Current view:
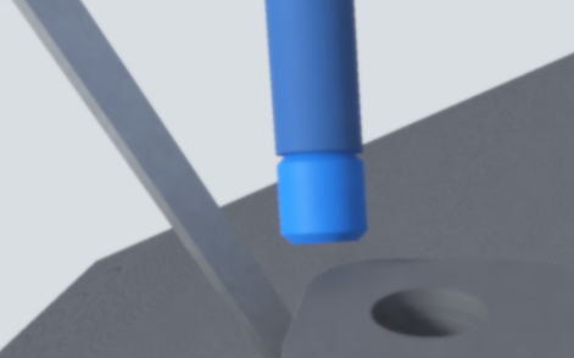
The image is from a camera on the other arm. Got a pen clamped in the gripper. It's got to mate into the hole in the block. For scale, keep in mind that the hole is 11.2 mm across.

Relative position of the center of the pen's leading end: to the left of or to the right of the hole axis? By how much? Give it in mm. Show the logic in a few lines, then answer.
Leading end at [325, 242], hole at [429, 311]
Gap along the axis ≈ 3.6 mm
Pushed straight in, it lands at [327, 274]
Its miss has a component of 101.2 px to the left
Scale that way ≈ 10.04 px/mm
Offset = 101.2 / 10.04 = 10.1 mm
=> Left, 10.1 mm
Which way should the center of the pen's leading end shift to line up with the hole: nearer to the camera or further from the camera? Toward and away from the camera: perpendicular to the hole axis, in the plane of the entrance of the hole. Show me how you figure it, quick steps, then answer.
Leading end at [325, 242], hole at [429, 311]
Gap along the axis ≈ 3.6 mm
Pushed straight in, it lands at [327, 274]
Its miss has a component of 38.7 px further from the camera
Scale that way ≈ 4.01 px/mm
Offset = 38.7 / 4.01 = 9.7 mm
=> Nearer
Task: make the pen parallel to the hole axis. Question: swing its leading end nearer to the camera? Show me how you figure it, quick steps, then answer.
If it were straight, the pen would be seen about 70° from end-on
It's seen about 89° from end-on
Its back end leans 89 - 70 = 19° further from the camera, so its leading end points nearer to the camera
=> No
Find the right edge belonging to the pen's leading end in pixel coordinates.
[358, 240]
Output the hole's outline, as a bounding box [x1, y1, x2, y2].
[370, 288, 487, 337]
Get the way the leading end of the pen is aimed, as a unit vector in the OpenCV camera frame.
[0.04, 0.99, 0.15]
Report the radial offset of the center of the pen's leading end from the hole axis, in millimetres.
14.0 mm
